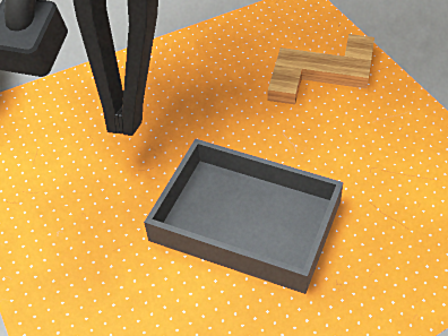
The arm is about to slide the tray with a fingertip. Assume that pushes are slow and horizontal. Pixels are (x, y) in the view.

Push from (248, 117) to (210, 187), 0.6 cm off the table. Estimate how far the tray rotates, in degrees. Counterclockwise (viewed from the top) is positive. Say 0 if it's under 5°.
23
